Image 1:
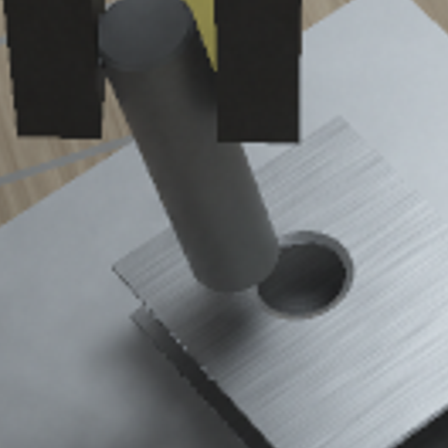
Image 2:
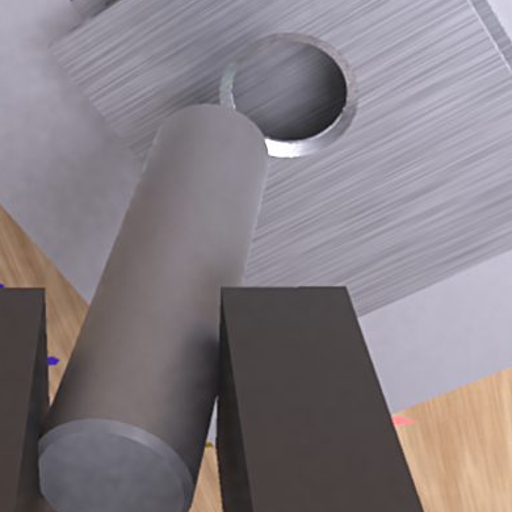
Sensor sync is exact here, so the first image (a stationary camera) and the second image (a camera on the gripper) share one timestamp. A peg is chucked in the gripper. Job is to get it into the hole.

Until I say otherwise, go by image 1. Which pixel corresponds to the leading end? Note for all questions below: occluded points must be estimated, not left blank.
(235, 257)

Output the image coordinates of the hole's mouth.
(300, 275)

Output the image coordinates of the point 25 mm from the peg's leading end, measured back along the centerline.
(200, 171)

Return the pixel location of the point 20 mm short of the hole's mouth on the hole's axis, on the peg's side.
(282, 208)

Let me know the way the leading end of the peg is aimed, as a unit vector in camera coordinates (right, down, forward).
[0.11, 0.50, 0.86]

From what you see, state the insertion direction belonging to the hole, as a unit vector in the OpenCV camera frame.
[0.06, 0.51, 0.86]

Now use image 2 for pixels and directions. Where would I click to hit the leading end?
(211, 153)

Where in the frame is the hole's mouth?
(288, 96)

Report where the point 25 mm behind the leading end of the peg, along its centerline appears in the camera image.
(179, 260)

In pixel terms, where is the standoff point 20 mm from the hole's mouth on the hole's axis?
(281, 170)

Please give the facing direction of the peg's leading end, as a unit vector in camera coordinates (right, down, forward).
[0.21, -0.59, 0.78]

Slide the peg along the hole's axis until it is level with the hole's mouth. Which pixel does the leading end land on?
(219, 112)

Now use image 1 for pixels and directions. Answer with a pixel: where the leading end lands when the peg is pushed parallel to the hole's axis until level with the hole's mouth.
(246, 294)

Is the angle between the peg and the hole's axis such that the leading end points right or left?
right

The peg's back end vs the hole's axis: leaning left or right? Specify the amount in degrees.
left, 3°

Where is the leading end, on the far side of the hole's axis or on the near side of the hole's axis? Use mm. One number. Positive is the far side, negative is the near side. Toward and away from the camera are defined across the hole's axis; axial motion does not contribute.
-1.0

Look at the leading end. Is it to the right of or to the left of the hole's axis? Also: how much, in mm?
left, 10.1 mm

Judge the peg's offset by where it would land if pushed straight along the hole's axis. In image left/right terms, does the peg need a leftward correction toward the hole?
No

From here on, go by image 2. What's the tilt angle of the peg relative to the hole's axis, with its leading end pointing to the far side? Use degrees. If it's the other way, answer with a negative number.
-1
